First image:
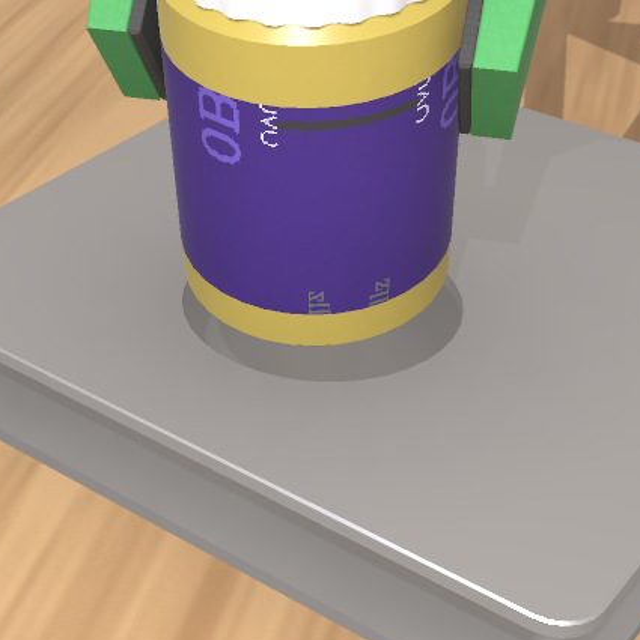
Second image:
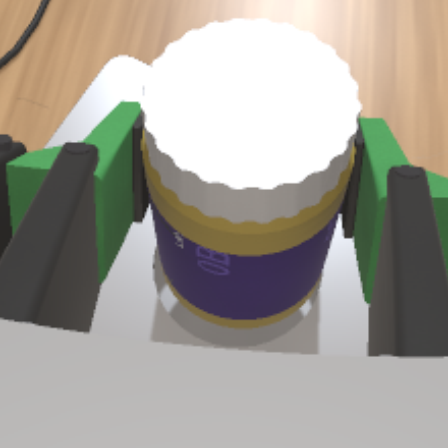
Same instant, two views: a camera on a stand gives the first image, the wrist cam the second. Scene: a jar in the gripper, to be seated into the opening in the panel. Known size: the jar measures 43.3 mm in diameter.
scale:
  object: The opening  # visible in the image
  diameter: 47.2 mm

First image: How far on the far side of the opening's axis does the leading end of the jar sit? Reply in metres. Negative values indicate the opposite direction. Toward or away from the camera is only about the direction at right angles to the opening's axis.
-0.0003

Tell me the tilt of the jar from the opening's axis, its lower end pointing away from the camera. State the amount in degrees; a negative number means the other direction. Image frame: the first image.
9.2

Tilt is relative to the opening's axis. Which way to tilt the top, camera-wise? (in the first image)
Away from the camera.

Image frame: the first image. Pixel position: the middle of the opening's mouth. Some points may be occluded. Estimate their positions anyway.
(322, 299)

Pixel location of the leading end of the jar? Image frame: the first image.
(316, 263)

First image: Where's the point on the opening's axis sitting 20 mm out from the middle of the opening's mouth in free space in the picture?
(327, 193)

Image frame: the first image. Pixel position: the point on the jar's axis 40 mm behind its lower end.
(313, 52)

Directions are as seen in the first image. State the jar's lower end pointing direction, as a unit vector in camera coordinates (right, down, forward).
[0.06, 0.69, 0.72]

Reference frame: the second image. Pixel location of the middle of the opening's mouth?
(237, 264)

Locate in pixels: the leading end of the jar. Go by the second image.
(242, 255)

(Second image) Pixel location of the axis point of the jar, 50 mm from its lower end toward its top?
(248, 151)

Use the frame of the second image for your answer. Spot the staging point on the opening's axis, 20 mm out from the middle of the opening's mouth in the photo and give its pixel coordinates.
(236, 243)

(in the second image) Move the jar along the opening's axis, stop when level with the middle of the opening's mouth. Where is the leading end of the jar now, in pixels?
(242, 263)

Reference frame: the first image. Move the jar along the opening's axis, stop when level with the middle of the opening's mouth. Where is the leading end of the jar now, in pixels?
(314, 299)

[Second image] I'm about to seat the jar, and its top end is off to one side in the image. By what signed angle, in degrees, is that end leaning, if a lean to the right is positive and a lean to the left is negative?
2.3°

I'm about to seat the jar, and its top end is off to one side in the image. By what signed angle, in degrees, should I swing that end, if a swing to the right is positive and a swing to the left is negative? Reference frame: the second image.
-2.3°
